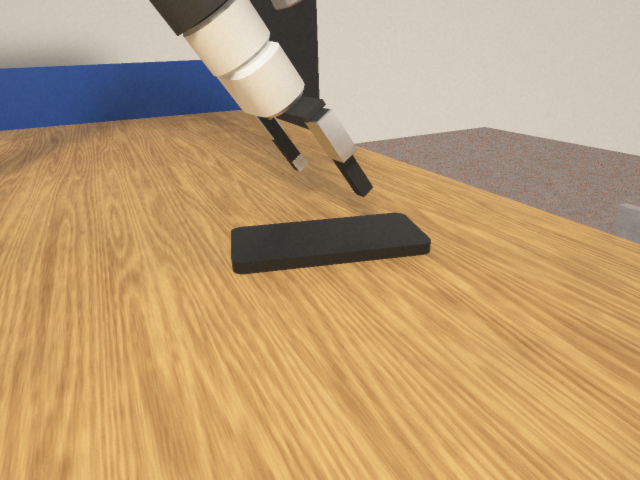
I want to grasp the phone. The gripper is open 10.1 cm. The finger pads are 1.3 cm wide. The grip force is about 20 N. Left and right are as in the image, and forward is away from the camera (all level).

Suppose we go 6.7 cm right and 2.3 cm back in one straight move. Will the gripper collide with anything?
No.
